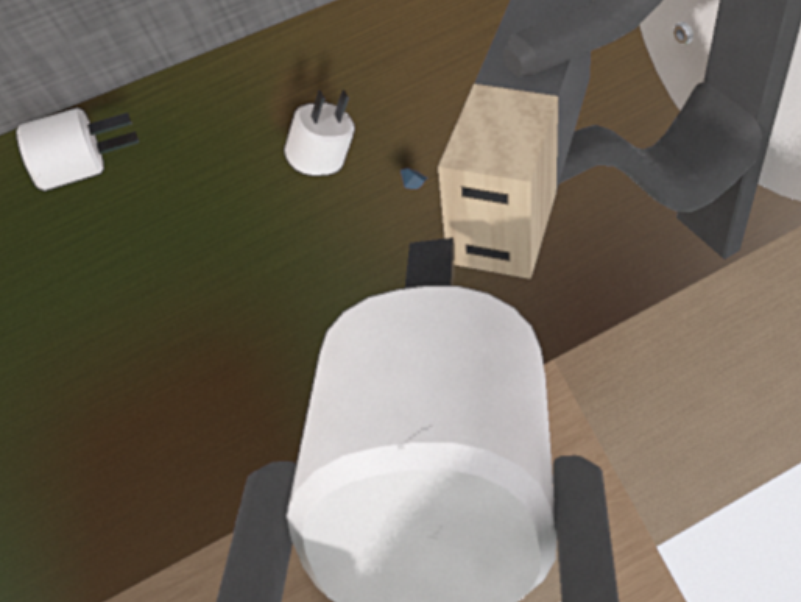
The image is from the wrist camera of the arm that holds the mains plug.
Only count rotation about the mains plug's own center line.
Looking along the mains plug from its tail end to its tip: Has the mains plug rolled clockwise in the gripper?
no
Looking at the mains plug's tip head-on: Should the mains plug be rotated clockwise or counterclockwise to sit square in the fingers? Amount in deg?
counterclockwise, 8.2°
